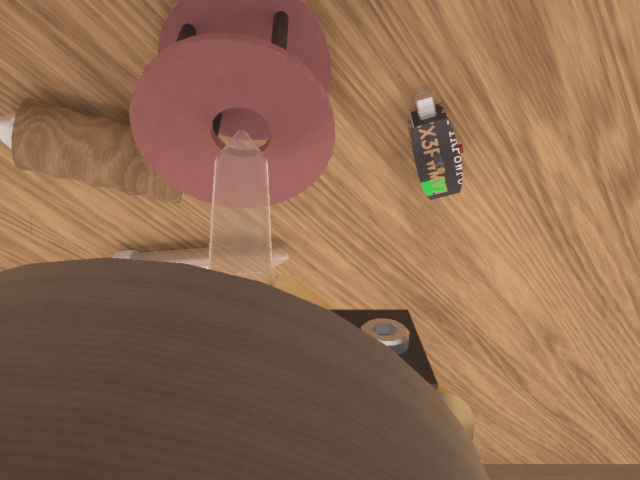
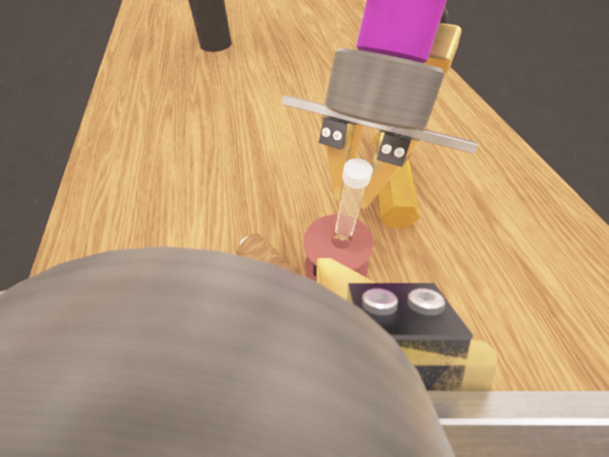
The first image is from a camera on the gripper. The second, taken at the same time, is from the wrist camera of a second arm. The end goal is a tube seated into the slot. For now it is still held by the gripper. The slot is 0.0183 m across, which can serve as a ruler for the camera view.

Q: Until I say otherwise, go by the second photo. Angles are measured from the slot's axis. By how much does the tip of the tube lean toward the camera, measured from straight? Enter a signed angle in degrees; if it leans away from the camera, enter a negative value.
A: -5°

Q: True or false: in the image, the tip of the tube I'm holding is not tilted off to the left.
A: False

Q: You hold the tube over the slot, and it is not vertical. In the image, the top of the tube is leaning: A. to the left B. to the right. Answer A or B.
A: B
